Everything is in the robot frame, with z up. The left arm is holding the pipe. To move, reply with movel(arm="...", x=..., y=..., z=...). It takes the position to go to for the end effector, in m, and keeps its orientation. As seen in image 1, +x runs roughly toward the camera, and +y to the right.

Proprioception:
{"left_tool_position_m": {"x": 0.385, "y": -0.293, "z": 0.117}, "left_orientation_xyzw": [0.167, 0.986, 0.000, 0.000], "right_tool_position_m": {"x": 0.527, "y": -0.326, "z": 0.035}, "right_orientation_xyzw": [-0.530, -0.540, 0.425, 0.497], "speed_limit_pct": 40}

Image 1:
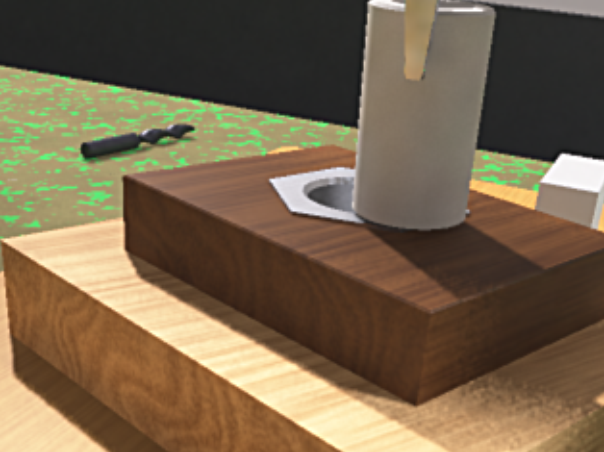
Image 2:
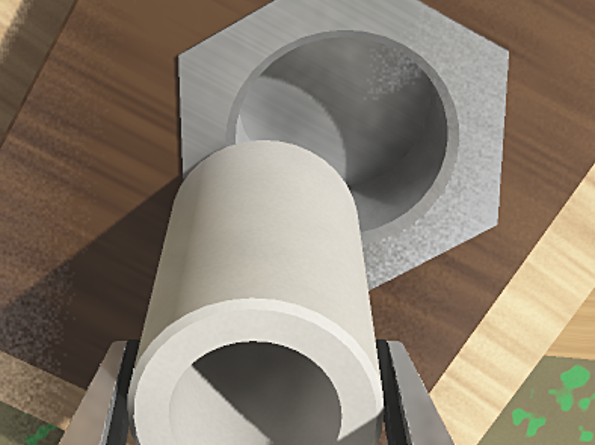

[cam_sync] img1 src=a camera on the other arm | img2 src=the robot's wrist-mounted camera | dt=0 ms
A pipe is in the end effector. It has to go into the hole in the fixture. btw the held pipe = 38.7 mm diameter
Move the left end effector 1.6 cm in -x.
movel(arm="left", x=0.369, y=-0.293, z=0.117)
